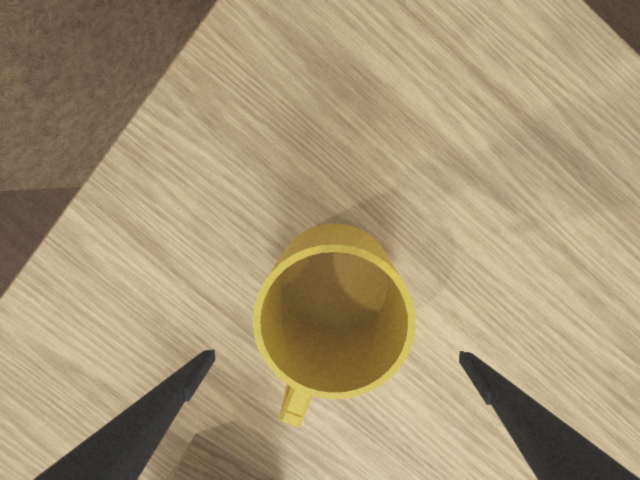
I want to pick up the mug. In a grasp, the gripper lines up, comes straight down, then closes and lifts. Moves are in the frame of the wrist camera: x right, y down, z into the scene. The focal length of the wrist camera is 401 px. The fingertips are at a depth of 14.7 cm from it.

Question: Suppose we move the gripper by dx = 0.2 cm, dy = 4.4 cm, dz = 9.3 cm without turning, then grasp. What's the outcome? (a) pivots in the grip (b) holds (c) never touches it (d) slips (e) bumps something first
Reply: b

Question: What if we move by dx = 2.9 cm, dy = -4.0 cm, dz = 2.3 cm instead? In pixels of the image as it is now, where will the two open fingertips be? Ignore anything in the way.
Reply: (297, 245) and (509, 244)

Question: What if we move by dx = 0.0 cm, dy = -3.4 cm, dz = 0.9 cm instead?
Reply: (221, 261) and (450, 260)

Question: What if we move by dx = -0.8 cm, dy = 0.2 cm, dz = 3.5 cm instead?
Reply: (217, 337) and (413, 338)

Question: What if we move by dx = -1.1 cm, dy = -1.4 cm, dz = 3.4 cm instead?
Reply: (211, 301) and (407, 301)

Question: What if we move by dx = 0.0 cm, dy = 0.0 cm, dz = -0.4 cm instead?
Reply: (212, 357) and (463, 360)

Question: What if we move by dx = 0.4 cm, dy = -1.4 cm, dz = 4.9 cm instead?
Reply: (250, 297) and (433, 298)

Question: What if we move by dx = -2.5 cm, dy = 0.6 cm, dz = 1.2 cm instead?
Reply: (161, 359) and (384, 361)

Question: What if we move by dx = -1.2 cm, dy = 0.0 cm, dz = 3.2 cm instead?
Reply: (206, 334) and (405, 335)
